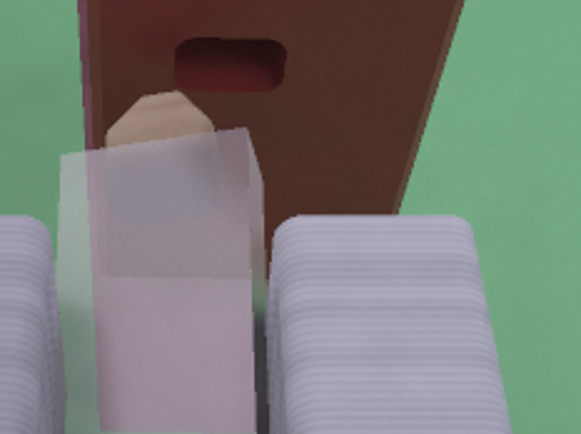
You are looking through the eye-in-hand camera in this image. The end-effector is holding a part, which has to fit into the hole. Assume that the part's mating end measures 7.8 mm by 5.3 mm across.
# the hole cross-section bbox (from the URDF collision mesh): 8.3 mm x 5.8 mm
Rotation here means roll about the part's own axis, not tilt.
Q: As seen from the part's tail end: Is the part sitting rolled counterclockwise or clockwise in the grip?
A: Counterclockwise
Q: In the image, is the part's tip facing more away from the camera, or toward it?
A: Away
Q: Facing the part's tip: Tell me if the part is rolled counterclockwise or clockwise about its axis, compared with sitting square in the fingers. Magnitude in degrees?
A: 14 deg clockwise
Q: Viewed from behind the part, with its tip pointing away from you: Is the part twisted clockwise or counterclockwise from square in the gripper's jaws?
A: Counterclockwise
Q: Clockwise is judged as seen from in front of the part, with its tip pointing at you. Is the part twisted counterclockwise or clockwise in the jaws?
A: Clockwise
